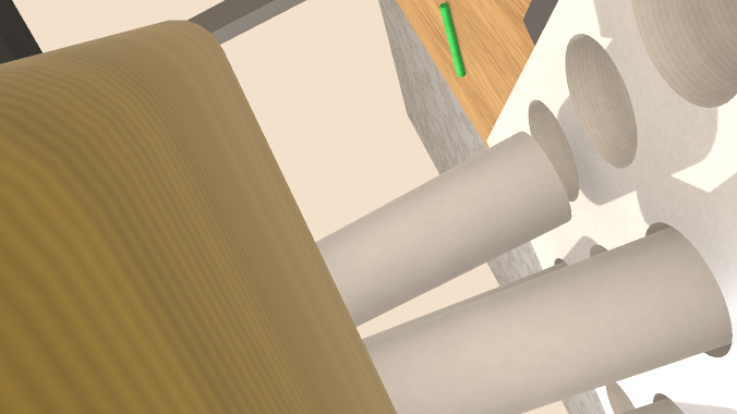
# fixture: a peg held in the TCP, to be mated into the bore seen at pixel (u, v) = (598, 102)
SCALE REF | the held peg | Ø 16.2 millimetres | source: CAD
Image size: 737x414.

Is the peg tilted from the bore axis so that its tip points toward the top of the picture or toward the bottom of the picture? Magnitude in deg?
6° up

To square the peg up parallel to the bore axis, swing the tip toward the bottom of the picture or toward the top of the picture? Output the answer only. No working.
down

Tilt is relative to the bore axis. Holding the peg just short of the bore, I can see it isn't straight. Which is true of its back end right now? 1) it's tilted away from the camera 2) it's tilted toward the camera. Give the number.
1

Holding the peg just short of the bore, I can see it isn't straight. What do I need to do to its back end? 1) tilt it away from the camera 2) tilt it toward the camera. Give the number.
2

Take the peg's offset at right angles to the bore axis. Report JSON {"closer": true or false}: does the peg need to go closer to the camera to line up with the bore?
{"closer": true}
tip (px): (543, 176)
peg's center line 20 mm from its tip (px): (426, 237)
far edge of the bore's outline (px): (576, 114)
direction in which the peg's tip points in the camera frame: [0.85, -0.45, -0.26]
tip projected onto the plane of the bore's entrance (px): (578, 162)
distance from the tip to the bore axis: 17.7 mm
